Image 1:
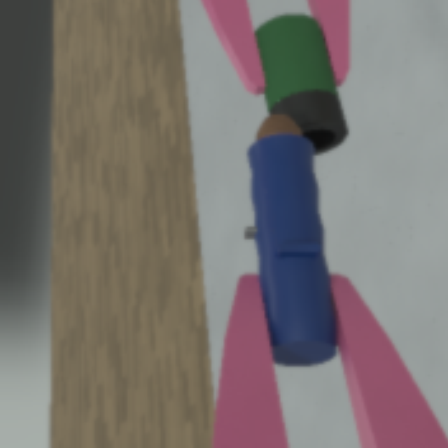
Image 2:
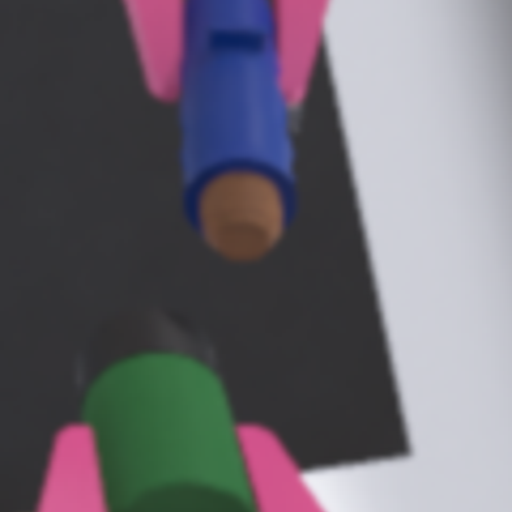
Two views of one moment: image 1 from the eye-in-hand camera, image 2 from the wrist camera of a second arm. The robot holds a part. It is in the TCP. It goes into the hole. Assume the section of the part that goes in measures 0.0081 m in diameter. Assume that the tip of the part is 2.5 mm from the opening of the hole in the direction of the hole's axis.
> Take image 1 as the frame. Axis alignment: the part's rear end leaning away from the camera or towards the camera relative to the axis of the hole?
Towards

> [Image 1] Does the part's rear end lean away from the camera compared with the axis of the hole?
No

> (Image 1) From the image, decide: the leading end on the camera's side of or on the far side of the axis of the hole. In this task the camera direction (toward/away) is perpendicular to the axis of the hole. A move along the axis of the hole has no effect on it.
Camera's side

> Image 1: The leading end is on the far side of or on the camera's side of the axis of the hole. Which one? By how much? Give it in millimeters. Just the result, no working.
Camera's side, 15 mm

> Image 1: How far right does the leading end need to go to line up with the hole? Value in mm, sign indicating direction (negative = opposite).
6

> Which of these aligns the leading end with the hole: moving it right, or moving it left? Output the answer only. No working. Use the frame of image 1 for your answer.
Right

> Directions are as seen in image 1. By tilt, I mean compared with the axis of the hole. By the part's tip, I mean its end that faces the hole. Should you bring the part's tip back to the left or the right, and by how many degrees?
The left, 5.6°

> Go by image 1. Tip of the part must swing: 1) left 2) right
1

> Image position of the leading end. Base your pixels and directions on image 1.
(277, 122)

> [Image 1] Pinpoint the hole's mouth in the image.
(312, 140)

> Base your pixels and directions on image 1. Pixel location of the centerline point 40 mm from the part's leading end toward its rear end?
(299, 334)

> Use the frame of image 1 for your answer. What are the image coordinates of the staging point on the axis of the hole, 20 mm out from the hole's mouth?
(336, 236)

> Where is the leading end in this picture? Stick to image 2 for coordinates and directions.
(243, 241)

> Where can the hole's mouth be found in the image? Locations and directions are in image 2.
(143, 361)

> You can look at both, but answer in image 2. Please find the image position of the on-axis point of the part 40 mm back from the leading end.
(226, 29)

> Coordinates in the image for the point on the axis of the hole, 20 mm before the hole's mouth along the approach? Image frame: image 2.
(120, 250)

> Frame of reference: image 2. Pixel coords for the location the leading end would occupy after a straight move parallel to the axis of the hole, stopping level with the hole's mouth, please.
(247, 255)

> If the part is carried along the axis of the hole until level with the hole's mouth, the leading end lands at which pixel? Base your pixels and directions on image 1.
(274, 110)
